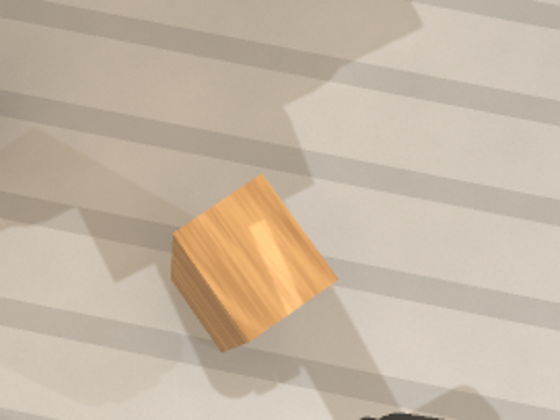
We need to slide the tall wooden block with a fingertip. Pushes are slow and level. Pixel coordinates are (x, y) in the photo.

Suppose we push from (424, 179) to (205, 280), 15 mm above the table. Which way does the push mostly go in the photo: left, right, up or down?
left

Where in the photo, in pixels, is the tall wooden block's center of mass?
(238, 279)

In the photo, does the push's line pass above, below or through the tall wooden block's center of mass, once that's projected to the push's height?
Above it

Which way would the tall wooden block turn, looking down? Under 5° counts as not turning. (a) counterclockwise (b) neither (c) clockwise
a
